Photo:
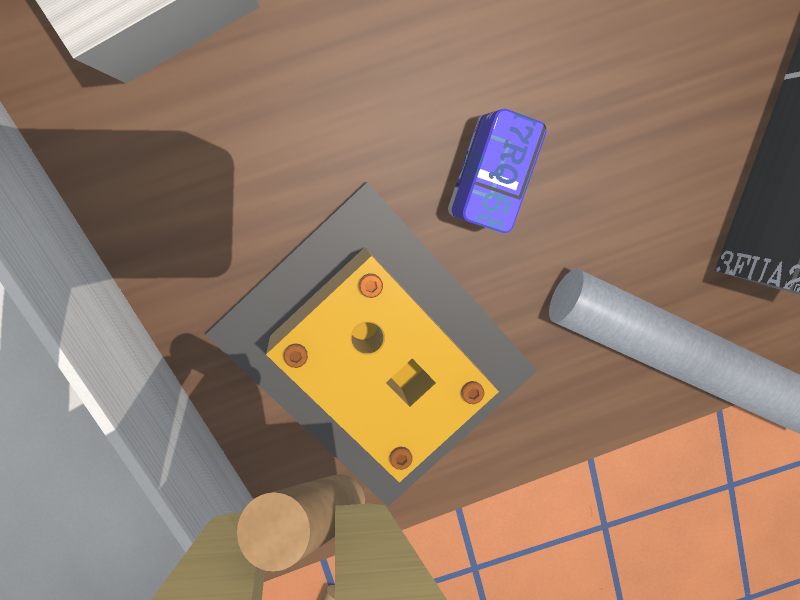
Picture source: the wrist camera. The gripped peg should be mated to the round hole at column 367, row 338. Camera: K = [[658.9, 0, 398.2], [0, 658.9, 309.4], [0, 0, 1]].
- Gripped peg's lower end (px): (339, 501)
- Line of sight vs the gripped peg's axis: 13.8°
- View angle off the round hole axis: 15.3°
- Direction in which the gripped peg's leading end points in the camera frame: [0.13, 0.18, 0.97]
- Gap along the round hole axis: 77.6 mm
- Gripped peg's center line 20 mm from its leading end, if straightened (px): (346, 579)
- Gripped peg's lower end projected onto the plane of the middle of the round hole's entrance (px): (325, 360)
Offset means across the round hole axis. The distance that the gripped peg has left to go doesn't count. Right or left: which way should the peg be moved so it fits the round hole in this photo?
right
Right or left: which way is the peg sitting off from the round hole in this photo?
left
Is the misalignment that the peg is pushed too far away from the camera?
Yes
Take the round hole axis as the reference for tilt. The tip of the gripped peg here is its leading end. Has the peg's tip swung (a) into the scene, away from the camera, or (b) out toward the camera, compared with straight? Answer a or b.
a
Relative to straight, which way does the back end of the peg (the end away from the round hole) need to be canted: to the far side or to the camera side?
Far side
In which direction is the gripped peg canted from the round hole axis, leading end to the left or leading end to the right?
Right
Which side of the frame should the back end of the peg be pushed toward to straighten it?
Right
